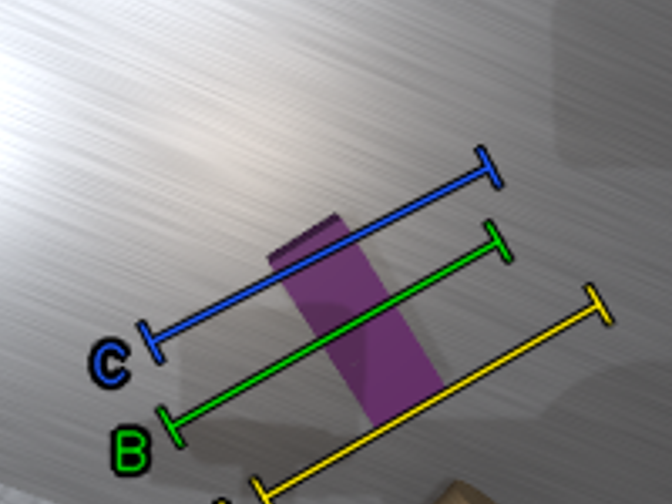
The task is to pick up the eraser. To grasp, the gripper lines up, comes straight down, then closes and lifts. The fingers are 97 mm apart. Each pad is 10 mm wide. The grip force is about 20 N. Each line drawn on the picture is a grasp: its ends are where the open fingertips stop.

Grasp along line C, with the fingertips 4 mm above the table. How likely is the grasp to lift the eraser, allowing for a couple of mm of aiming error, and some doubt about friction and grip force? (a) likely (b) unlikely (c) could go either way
a
